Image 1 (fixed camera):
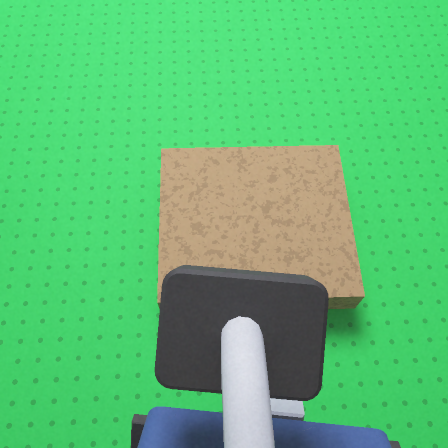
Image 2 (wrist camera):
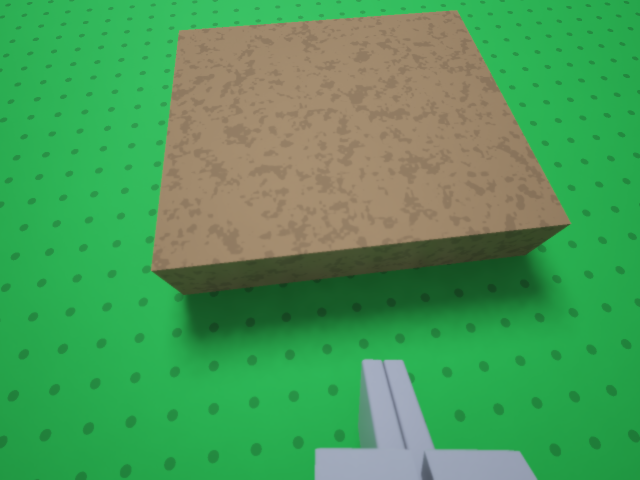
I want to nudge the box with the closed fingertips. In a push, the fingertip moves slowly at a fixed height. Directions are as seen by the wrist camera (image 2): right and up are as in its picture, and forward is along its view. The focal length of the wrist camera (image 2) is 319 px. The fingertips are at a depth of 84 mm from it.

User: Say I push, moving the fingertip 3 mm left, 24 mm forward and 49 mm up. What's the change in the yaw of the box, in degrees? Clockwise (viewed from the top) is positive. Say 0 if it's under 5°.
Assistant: 0
